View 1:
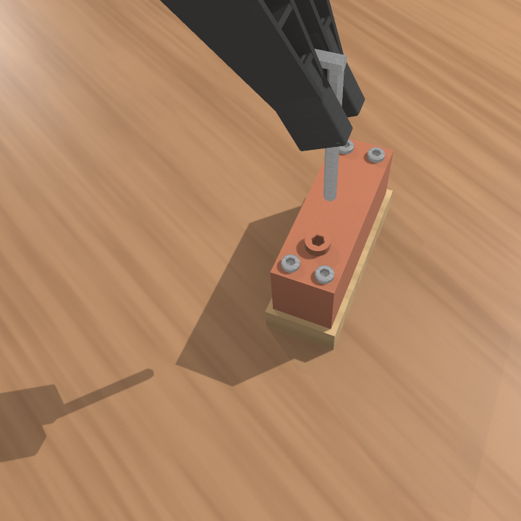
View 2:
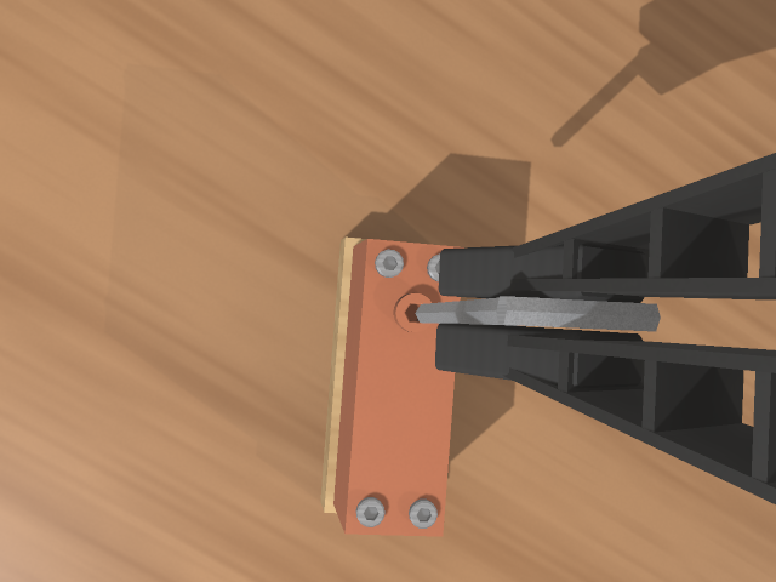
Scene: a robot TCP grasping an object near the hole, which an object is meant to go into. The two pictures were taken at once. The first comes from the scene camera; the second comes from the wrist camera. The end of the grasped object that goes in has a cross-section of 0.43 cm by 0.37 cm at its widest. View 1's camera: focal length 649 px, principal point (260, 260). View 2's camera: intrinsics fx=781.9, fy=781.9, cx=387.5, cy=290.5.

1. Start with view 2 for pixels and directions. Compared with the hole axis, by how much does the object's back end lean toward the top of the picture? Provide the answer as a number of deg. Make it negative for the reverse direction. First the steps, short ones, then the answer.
Tip at (425, 313)
50 mm back along its center line: (505, 311)
If it were straight, that would be at (503, 319)
The difference has a component of 8.1 px toward the top of the picture
At about 7.26 px/mm, that's 8.1 / 7.26 = 1.1 mm
Its back end leans asin(1.1 / 50) = 1° that way, so its tip points toward the bottom of the picture
=> 1
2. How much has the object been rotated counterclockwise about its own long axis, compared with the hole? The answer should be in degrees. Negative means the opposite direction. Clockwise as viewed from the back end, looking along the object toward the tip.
2
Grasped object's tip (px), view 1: (329, 196)
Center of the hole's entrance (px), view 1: (317, 240)
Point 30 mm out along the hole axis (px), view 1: (319, 186)
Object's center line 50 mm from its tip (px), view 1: (335, 77)
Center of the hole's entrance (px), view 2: (415, 312)
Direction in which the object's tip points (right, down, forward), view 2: [-0.17, 0.03, 0.98]
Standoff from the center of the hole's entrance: 26.4 mm
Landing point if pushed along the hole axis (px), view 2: (401, 311)
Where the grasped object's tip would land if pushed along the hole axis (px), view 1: (326, 243)
